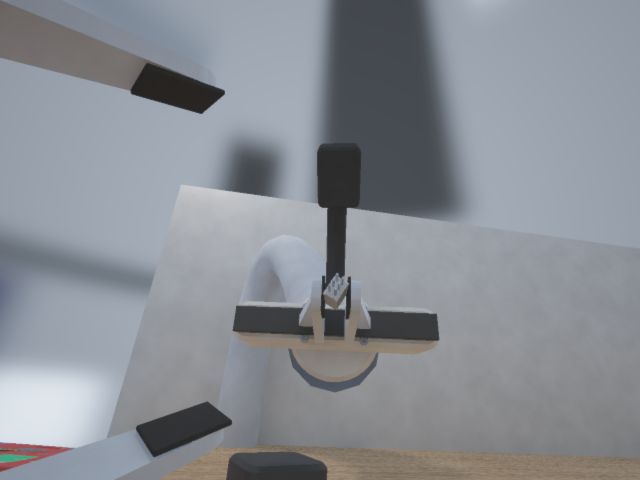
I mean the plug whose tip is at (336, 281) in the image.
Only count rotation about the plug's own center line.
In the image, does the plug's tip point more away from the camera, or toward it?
Toward

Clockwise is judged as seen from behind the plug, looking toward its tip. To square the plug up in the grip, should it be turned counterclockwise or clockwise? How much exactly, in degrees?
31° clockwise

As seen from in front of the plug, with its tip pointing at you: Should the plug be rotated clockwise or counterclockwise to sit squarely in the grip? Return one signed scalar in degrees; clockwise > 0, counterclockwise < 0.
-31

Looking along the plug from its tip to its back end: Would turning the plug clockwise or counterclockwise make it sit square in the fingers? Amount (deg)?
31° counterclockwise
